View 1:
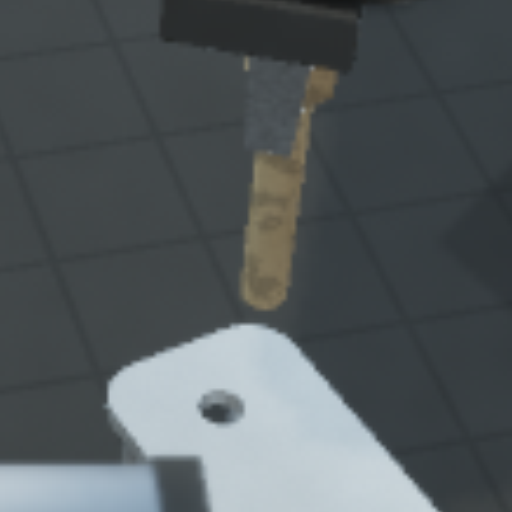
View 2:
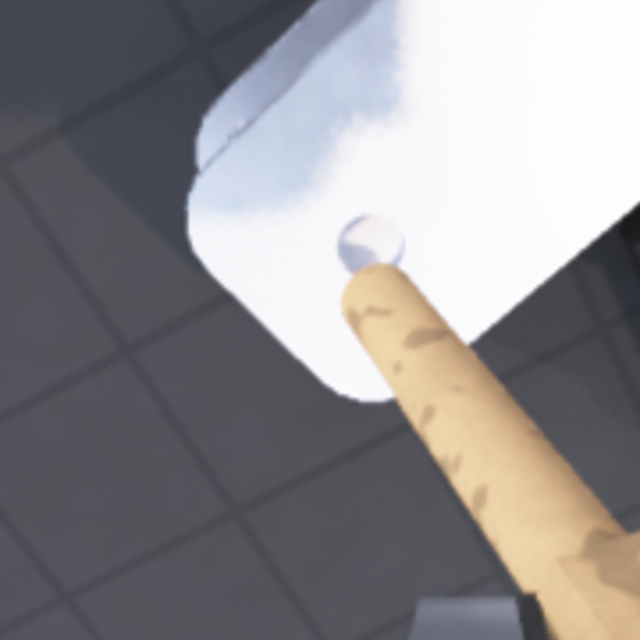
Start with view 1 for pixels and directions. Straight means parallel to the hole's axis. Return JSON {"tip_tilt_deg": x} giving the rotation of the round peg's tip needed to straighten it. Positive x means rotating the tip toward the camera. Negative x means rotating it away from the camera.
{"tip_tilt_deg": 10}

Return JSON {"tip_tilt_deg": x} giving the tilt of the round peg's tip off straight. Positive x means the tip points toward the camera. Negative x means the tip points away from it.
{"tip_tilt_deg": -10}

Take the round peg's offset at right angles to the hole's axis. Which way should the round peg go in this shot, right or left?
It should go left.

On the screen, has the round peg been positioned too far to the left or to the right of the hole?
It has been positioned too far to the right.

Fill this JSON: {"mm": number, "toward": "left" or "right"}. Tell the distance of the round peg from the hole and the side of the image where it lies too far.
{"mm": 3.1, "toward": "right"}

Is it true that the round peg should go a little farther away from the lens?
No
